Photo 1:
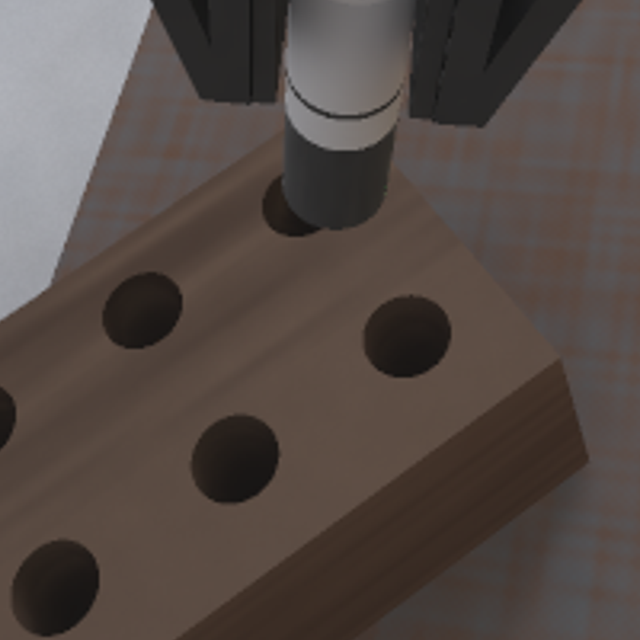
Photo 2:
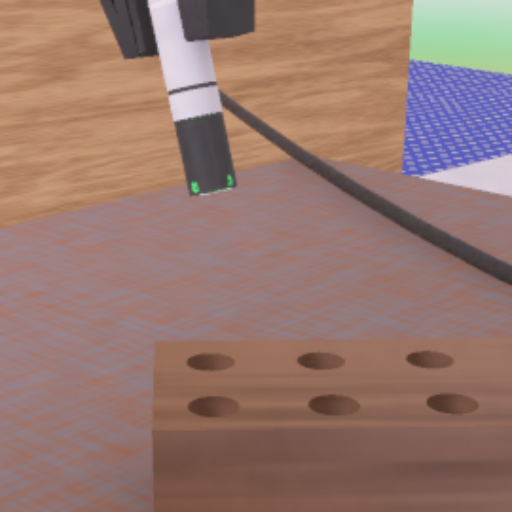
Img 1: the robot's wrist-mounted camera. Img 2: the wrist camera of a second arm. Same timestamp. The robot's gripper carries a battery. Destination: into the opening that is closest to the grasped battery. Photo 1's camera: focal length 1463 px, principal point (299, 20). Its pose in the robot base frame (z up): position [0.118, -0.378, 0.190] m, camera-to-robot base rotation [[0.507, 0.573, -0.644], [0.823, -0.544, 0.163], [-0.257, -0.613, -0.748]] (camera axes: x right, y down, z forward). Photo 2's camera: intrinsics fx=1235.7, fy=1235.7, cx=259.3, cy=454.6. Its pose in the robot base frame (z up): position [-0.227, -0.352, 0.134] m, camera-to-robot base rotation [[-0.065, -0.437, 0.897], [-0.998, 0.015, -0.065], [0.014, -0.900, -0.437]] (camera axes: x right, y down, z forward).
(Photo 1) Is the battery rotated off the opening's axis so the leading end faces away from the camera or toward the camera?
Away

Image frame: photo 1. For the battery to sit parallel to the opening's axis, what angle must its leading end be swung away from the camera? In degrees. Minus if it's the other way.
-10

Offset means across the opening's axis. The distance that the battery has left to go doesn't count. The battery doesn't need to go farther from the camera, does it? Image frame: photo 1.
Yes, it does.

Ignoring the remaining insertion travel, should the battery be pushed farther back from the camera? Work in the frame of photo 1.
Yes.

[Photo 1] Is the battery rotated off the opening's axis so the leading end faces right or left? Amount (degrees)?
Left, 14 degrees

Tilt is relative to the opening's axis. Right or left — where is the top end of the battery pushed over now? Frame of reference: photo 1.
It is pushed over to the right.
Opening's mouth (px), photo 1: (406, 335)
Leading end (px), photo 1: (334, 184)
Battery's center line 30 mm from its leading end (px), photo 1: (351, 12)
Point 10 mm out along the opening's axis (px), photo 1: (389, 296)
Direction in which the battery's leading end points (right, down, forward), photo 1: [-0.03, 0.57, 0.82]
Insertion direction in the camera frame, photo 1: [0.26, 0.61, 0.75]
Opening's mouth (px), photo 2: (210, 362)
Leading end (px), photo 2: (213, 192)
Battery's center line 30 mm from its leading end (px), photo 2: (183, 47)
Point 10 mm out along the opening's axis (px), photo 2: (210, 320)
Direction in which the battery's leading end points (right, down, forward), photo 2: [0.20, 0.95, 0.24]
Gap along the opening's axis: 38.0 mm
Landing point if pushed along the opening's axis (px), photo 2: (214, 358)
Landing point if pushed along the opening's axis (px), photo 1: (410, 352)

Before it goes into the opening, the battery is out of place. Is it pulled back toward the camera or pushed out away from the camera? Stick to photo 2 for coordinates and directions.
Pushed out

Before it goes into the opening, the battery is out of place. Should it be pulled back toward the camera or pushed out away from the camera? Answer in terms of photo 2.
Pulled back

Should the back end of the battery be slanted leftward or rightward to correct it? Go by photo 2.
It should be slanted rightward.

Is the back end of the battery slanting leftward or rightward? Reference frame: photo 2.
It slants leftward.
